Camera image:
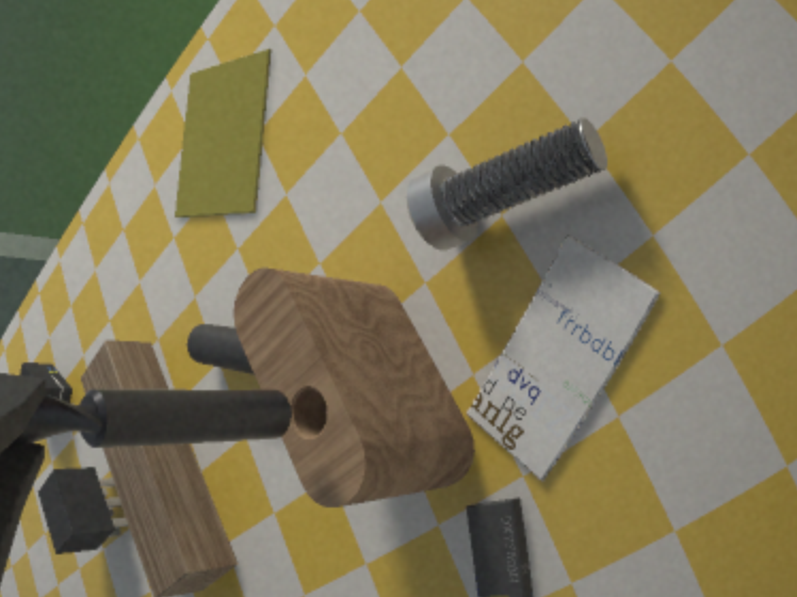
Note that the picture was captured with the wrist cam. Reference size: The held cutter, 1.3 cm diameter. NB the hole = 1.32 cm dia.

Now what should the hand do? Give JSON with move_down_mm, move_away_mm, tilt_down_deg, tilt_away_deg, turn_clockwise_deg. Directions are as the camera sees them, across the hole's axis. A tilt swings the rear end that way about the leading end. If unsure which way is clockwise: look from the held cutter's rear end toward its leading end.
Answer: {"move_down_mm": 0.0, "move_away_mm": 0.0, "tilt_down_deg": 0, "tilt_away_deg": -1, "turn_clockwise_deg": 0}
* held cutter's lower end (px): (278, 414)
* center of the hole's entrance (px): (308, 412)
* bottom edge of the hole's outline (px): (308, 436)
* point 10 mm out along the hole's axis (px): (281, 413)
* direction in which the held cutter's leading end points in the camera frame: [0.78, 0.05, 0.62]
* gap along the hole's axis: 11.2 mm
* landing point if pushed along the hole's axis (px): (308, 413)
